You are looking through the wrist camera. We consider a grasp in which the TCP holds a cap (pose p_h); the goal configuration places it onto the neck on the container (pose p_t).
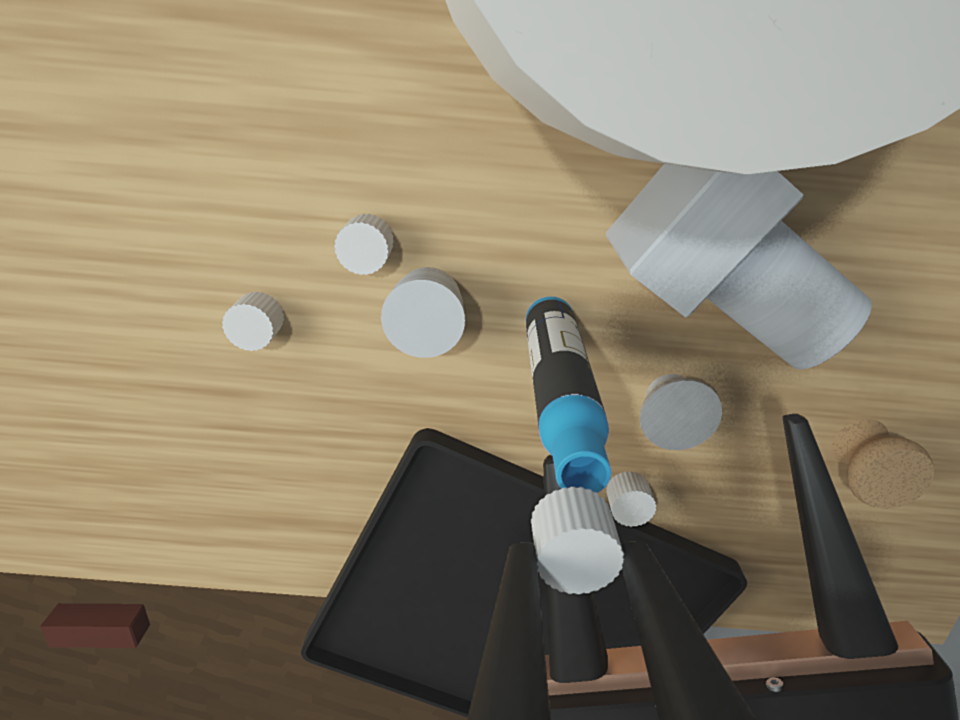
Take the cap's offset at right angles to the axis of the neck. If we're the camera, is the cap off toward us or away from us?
away from us
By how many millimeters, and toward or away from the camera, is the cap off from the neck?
6 mm away from the camera.
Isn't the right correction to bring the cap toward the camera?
Yes
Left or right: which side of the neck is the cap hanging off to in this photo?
left
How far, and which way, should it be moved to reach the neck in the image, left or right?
5 mm right
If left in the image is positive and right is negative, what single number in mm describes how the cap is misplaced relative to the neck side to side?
+5 mm
